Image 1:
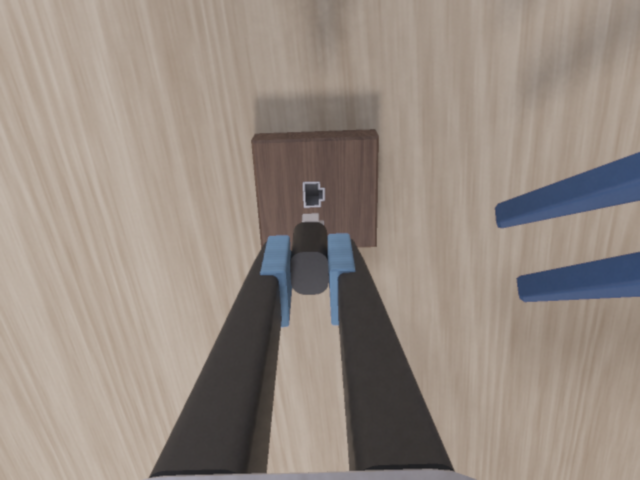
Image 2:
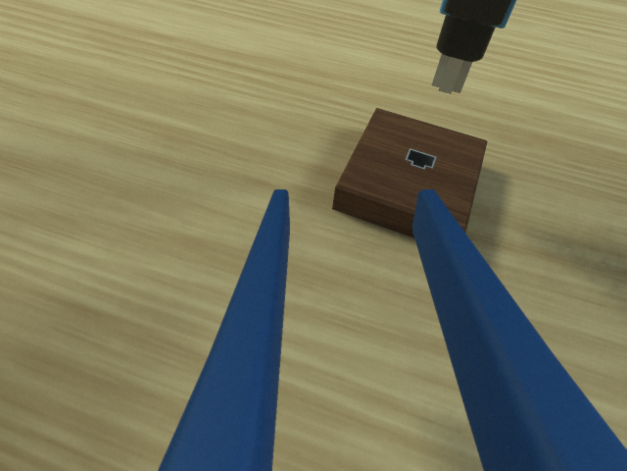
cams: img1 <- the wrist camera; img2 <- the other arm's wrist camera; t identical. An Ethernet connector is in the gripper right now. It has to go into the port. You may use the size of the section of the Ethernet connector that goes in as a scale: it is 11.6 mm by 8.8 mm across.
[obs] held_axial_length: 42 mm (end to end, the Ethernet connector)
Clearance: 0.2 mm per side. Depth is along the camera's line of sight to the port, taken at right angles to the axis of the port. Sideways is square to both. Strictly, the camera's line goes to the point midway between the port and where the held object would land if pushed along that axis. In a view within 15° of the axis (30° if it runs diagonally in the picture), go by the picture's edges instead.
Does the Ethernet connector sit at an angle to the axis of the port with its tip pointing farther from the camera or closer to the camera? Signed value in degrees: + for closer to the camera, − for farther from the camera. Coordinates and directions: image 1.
0
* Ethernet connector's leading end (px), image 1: (311, 226)
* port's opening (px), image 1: (311, 194)
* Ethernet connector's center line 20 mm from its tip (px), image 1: (310, 246)
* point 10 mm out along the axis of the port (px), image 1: (311, 201)
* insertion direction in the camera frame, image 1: [0.00, -0.42, 0.91]
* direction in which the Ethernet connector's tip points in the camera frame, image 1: [0.00, -0.42, 0.91]
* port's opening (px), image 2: (420, 158)
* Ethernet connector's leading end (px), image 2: (447, 85)
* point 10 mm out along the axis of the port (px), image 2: (426, 142)
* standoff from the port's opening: 40.3 mm
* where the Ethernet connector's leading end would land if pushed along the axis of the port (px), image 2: (420, 158)
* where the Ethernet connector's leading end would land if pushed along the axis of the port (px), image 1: (311, 194)
